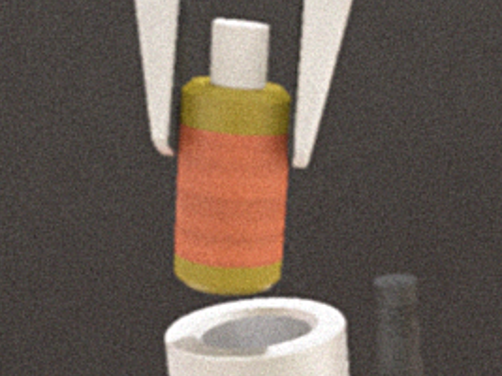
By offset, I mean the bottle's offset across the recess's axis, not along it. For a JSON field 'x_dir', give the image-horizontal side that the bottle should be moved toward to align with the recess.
right
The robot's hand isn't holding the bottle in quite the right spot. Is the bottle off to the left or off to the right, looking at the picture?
It's off to the left.
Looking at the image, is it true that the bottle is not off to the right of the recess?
Yes
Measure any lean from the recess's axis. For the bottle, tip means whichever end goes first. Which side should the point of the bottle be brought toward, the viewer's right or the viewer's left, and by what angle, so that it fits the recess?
The viewer's right, 8°
